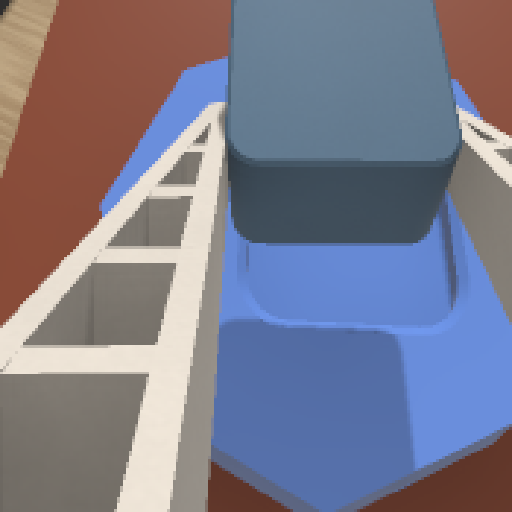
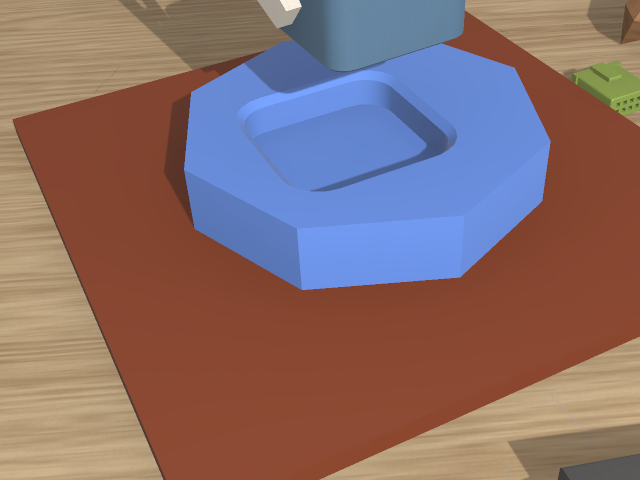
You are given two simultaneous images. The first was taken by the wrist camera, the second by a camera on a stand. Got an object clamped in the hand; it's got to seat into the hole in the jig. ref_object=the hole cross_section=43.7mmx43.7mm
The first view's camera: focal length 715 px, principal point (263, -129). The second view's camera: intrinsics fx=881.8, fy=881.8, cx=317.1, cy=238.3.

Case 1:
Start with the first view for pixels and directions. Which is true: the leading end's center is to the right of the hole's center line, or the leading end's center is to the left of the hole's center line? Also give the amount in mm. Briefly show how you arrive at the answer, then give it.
Leading end at (327, 146), hole at (349, 206)
Gap along the axis ≈ 26.1 mm
Pushed straight in, it lands at (320, 203)
Its miss has a component of 29.7 px to the left
Scale that way ≈ 4.64 px/mm
Offset = 29.7 / 4.64 = 6.4 mm
Answer: 6.4 mm left
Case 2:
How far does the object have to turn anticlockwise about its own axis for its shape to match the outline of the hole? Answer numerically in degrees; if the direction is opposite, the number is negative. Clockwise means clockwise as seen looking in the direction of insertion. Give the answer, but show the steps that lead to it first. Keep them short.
Across its leading end, its midline runs from (237, 146) to (417, 146)
Matched to the hole, that would run from (237, 142) to (417, 150)
So it's rolled about 2° anticlockwise
Answer: -2
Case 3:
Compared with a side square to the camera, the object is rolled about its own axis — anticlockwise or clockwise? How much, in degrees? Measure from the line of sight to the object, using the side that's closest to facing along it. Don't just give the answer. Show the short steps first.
Across its leading end, its midline runs from (237, 146) to (417, 146)
Square to the camera, that would run from (239, 131) to (418, 162)
So it's rolled about 10° anticlockwise
Answer: 10° anticlockwise
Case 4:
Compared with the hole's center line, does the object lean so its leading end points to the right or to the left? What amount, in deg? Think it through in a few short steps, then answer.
Leading end at (327, 146)
30 mm back along its center line: (337, 59)
If it were straight, that would be at (337, 59)
The difference has a component of 0.0 px to the right
At about 6.06 px/mm, that's 0.0 / 6.06 = 0.0 mm
Its top leans asin(0.0 / 30) = 0° that way
Answer: 0°
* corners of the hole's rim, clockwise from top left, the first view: (255, 111), (436, 118), (466, 326), (243, 314)
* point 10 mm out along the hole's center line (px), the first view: (353, 186)
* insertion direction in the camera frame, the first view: [0.00, 0.74, 0.67]
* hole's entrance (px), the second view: (343, 125)
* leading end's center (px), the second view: (364, 25)
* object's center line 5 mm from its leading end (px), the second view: (364, 6)
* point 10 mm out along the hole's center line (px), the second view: (342, 91)
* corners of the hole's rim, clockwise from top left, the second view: (233, 109), (376, 67), (462, 141), (303, 194)
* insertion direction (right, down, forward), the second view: [0.05, 0.77, 0.64]
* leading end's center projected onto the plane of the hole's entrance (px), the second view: (366, 119)
